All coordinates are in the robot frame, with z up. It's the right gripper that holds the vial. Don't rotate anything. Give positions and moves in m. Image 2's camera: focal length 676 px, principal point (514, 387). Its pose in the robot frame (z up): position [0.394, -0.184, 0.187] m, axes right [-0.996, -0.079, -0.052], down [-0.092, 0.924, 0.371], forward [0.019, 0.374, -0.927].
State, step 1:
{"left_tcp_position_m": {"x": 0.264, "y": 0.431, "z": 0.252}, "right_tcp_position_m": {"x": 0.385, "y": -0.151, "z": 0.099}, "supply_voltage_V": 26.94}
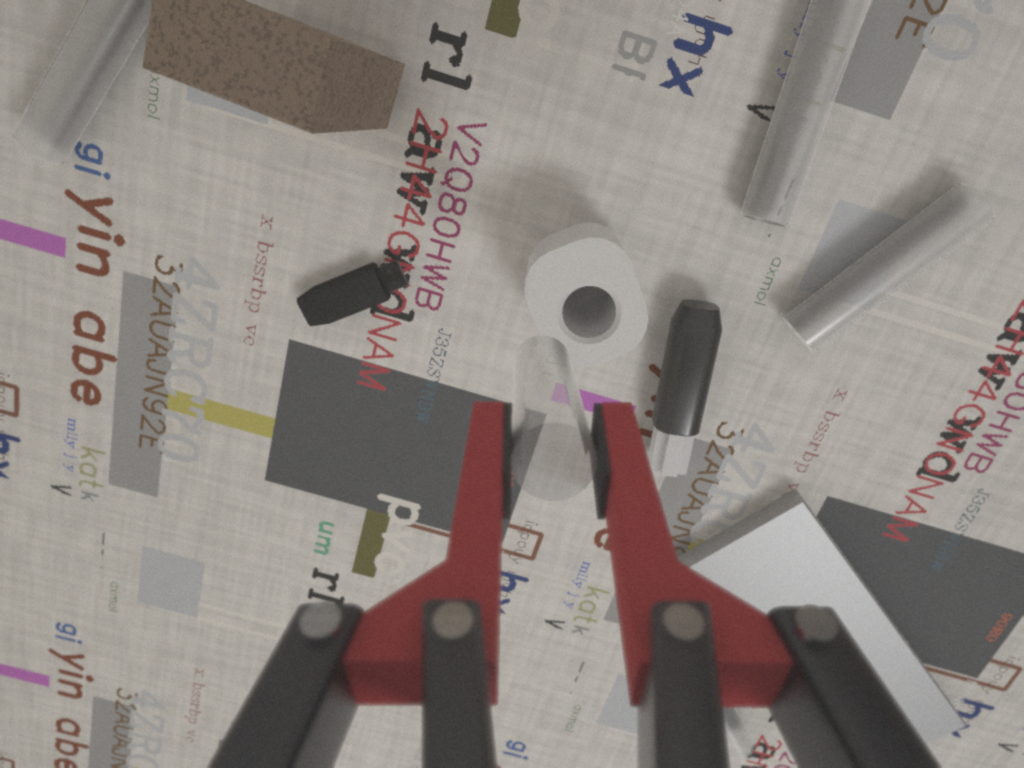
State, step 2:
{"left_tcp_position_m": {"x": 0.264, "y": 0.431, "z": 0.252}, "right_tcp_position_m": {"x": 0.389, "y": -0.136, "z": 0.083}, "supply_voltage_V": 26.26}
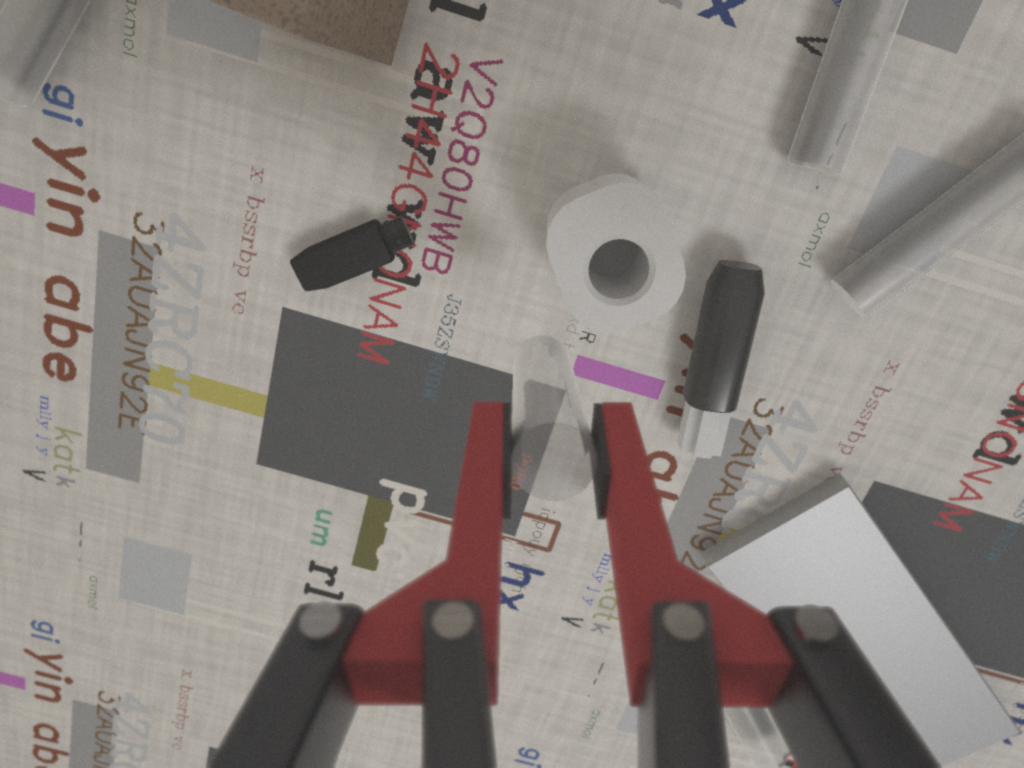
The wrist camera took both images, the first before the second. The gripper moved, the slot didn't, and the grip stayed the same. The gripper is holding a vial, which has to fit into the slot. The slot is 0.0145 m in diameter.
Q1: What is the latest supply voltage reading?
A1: 26.26 V
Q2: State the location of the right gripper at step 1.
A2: {"x": 0.385, "y": -0.151, "z": 0.099}
